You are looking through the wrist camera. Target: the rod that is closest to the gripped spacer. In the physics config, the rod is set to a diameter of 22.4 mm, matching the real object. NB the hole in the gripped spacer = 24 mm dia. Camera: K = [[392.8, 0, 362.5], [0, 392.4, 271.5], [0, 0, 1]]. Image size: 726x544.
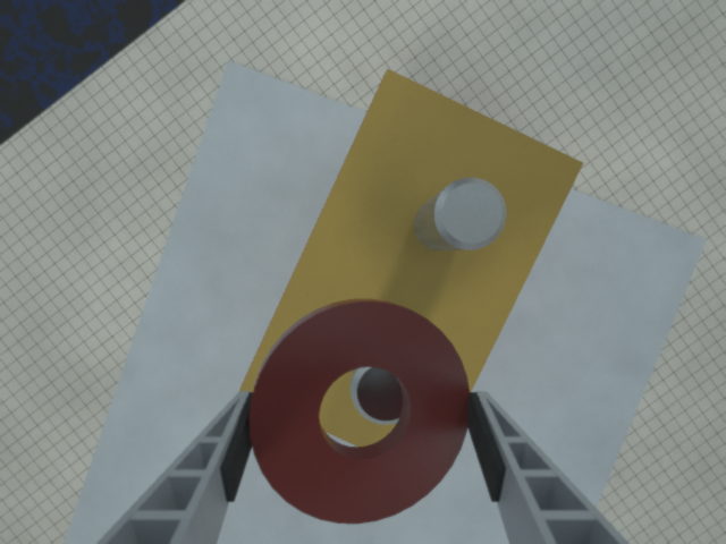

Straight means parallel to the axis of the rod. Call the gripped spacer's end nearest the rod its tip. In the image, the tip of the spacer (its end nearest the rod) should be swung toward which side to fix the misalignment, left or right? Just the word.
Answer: right
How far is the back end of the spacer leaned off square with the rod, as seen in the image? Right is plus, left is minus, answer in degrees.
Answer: 12°
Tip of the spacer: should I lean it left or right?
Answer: Right.
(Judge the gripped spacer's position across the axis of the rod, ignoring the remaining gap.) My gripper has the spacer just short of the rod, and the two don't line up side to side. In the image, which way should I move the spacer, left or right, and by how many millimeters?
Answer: Right, 7.6 mm
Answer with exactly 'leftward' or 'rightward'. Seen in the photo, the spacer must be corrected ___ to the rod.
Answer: rightward
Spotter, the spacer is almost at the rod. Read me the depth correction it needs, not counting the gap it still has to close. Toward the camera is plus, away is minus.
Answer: -3.0 mm
